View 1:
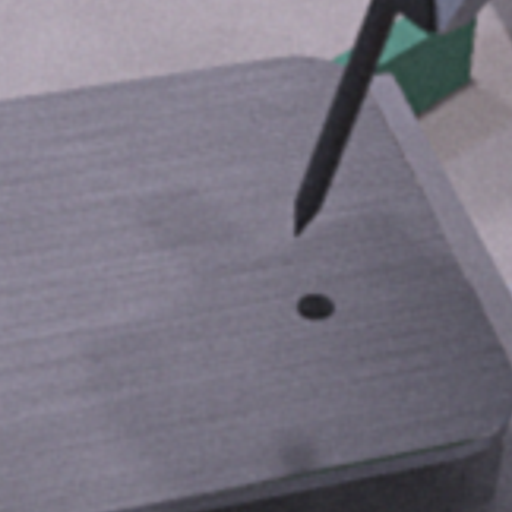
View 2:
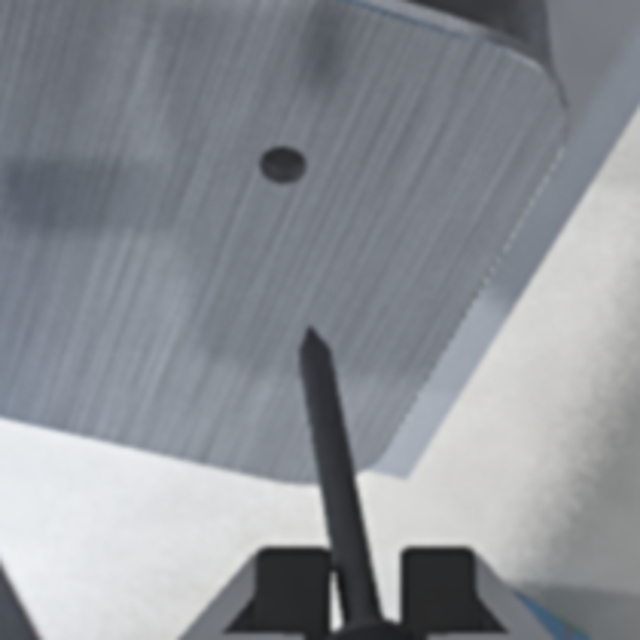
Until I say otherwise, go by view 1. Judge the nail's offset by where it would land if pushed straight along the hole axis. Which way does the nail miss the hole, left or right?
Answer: left
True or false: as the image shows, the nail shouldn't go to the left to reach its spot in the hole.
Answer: True
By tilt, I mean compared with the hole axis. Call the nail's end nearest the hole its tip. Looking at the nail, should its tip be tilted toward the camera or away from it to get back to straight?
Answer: away
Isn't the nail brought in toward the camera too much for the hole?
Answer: Yes
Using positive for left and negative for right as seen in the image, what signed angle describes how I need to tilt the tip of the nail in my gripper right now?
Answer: -15°
